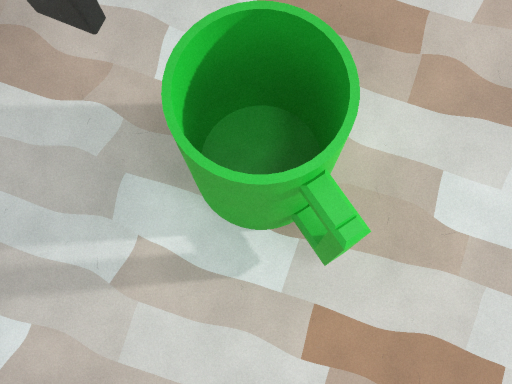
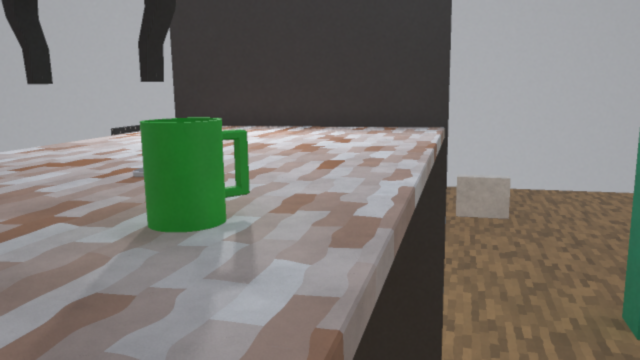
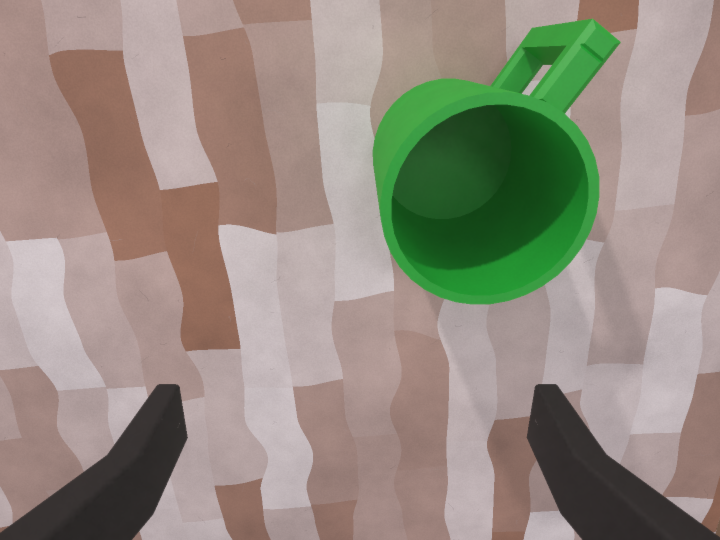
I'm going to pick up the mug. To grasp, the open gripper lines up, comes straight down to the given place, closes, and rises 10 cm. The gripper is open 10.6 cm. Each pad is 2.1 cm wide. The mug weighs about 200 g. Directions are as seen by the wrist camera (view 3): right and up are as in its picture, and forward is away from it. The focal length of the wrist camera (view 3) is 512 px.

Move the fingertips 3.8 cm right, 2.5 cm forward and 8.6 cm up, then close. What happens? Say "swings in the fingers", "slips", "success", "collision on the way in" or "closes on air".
success

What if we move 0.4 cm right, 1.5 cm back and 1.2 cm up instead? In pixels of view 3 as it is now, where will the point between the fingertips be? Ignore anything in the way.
(372, 382)

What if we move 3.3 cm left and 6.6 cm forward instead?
(280, 370)

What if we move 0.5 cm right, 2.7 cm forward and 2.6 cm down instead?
(373, 465)

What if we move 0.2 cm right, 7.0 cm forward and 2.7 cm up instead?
(362, 307)
